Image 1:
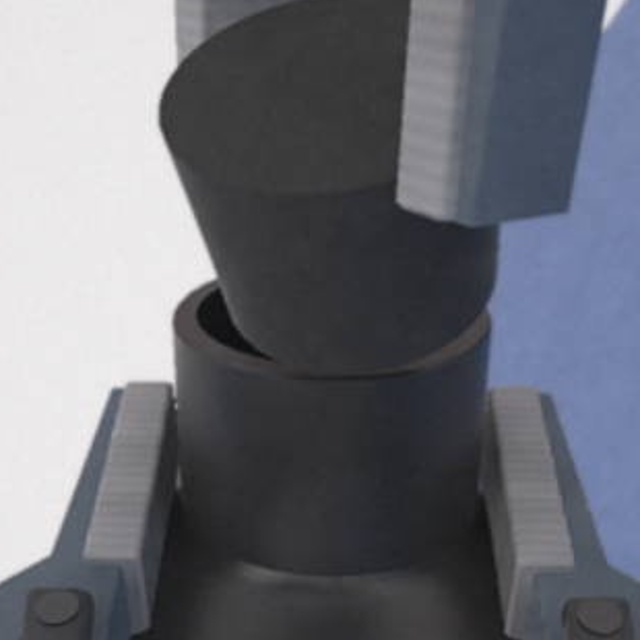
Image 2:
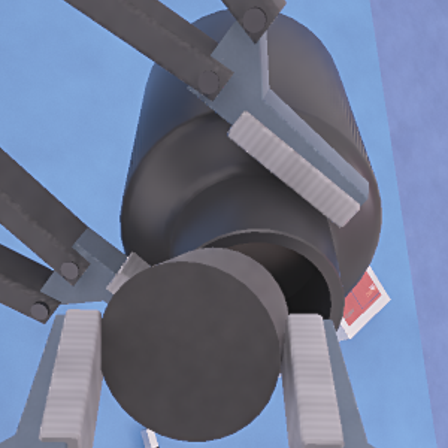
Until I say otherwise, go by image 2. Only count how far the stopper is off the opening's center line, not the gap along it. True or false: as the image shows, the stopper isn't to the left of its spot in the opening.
False

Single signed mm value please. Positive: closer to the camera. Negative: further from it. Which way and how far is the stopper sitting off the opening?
3

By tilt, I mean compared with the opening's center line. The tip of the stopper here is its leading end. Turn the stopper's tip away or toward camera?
toward

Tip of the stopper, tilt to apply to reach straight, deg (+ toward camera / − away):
21°

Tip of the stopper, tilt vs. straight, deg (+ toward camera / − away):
-21°

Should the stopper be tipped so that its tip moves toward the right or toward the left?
Its tip should move toward the left.

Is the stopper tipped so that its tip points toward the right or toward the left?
Its tip points toward the right.
